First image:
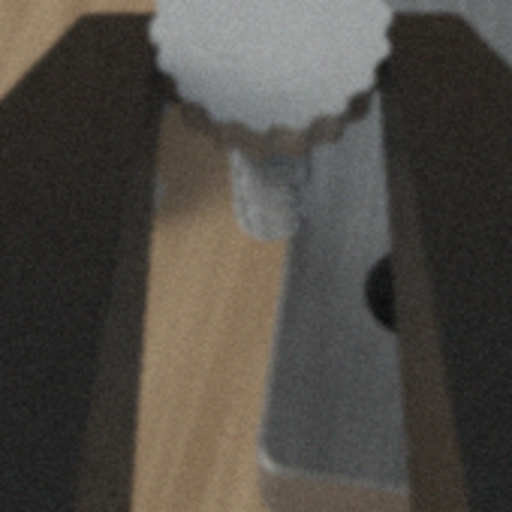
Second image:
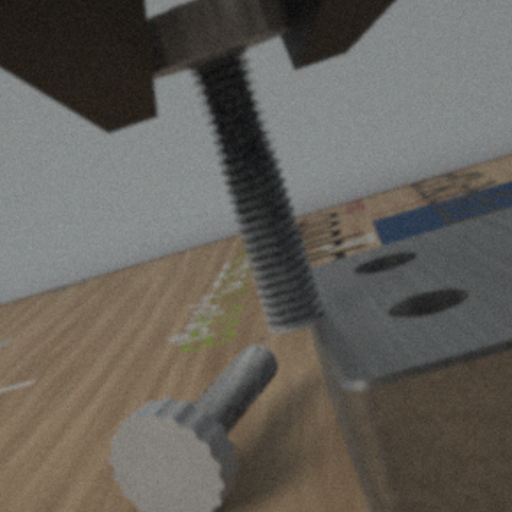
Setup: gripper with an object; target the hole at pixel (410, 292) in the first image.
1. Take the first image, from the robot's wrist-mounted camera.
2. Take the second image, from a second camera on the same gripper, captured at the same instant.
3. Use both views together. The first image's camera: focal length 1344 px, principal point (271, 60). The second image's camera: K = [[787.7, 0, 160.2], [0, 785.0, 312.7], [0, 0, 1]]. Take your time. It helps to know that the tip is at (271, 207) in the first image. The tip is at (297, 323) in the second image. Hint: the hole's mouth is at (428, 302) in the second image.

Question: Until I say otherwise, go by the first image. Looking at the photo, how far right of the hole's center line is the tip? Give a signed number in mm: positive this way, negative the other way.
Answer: -16

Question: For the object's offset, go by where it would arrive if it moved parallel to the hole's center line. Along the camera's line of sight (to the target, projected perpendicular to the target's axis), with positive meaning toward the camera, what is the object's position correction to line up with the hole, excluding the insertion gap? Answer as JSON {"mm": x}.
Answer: {"mm": 7}

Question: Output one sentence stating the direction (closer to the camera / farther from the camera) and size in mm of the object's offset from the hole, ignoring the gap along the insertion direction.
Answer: The object is 7 mm farther from the camera.
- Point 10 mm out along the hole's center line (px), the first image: (420, 261)
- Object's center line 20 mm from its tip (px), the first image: (271, 132)
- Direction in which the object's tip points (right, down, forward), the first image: [0.00, 0.45, 0.89]
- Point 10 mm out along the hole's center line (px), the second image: (407, 225)
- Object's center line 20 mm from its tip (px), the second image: (253, 179)
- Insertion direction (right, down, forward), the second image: [0.31, 0.93, 0.21]
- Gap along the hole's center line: 0 mm
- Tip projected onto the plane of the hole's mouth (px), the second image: (297, 324)
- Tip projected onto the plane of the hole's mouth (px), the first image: (271, 208)

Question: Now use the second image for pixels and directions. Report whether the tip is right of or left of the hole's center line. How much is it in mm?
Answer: 16 mm left

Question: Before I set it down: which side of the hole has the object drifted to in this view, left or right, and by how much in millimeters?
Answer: Left, 16 millimeters
